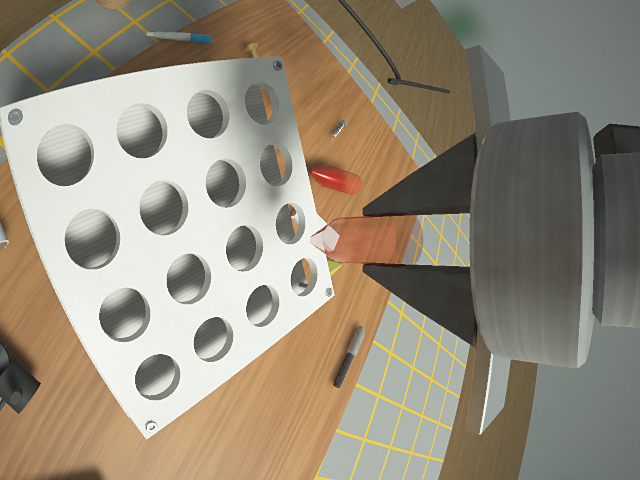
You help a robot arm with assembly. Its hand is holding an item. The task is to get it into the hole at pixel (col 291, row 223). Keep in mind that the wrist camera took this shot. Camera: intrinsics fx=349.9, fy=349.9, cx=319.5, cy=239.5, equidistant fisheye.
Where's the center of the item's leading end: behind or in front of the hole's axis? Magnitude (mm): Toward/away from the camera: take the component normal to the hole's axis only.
12.3 mm in front
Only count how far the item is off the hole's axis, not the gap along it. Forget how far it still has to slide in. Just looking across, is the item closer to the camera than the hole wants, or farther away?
closer
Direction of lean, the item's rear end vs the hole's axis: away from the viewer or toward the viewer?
toward
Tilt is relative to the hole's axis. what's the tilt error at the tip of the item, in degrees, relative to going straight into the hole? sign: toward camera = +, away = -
-6°
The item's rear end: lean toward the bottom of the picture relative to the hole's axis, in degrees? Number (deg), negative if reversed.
-4
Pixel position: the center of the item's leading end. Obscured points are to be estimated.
(313, 239)
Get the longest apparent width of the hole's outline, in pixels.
42
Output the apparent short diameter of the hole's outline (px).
30
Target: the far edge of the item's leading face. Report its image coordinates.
(317, 240)
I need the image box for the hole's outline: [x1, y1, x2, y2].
[275, 202, 305, 244]
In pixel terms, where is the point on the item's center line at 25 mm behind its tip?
(355, 239)
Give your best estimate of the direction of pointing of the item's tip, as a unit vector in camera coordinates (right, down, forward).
[-0.68, 0.00, 0.73]
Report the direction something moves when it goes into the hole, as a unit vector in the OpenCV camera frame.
[-0.75, -0.08, 0.65]
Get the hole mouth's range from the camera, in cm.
18.5 cm
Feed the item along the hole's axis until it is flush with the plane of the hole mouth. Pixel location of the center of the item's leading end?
(272, 235)
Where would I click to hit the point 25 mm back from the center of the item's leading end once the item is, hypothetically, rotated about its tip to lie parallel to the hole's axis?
(359, 244)
